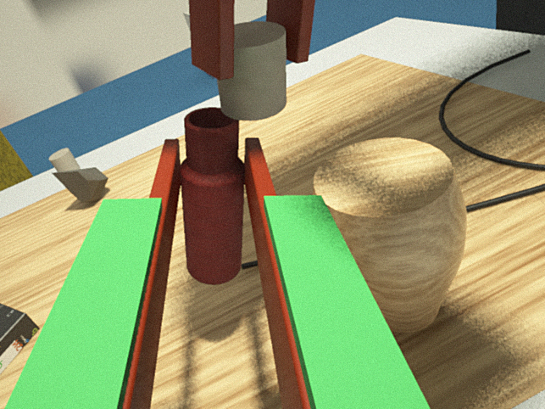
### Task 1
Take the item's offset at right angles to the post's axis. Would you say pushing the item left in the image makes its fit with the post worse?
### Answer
No
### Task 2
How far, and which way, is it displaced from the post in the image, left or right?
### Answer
15.7 mm right
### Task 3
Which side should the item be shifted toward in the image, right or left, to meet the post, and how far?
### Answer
Left, 15.7 mm
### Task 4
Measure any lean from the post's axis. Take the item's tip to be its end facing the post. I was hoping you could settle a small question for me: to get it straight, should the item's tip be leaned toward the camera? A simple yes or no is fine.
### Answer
Yes
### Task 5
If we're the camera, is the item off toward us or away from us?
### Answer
away from us
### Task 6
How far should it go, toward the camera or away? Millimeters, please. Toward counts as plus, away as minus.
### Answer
+8.2 mm
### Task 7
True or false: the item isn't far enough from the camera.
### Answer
False
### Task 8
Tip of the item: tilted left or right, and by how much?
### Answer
Right by 7°
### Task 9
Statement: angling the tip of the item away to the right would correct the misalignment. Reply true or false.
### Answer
false
